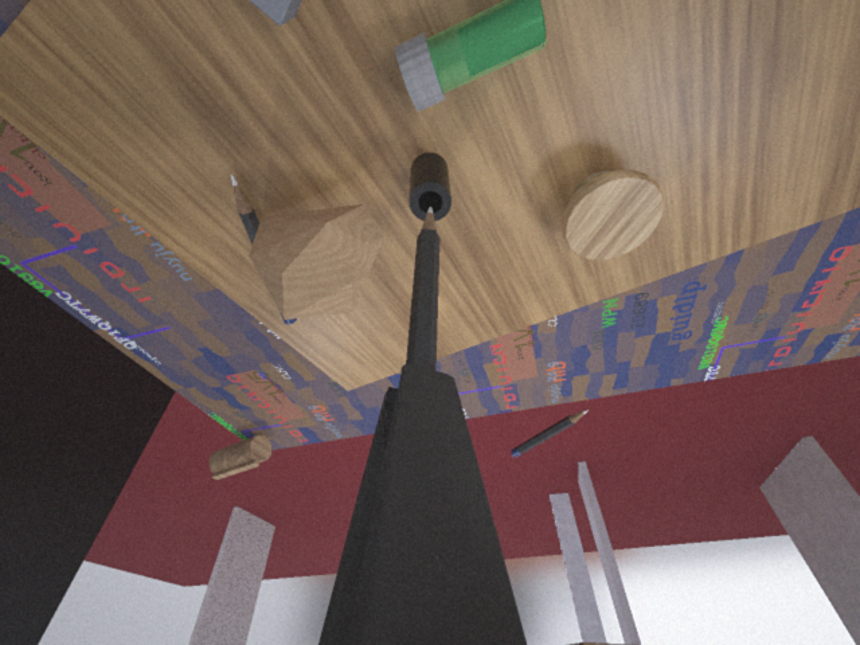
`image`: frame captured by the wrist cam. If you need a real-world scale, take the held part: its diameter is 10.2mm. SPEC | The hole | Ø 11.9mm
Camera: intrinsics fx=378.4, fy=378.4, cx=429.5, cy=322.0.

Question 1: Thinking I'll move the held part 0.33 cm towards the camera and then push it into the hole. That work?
No. That move goes the wrong way. Tilt the held part's back end 3° right and 6° towards the camera, pivoting on its leading end. Shift the held part 0.33 cm away from the camera. Then push it straight in.
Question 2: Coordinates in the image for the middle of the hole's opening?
(430, 202)
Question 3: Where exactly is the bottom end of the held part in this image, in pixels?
(430, 207)
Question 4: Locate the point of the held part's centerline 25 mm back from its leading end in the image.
(428, 242)
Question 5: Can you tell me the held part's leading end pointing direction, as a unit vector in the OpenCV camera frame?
[0.04, -0.79, 0.62]
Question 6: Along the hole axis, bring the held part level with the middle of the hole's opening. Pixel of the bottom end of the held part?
(430, 196)
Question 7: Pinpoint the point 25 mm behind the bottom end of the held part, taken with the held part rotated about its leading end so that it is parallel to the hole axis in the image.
(431, 237)
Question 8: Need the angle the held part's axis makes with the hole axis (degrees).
7
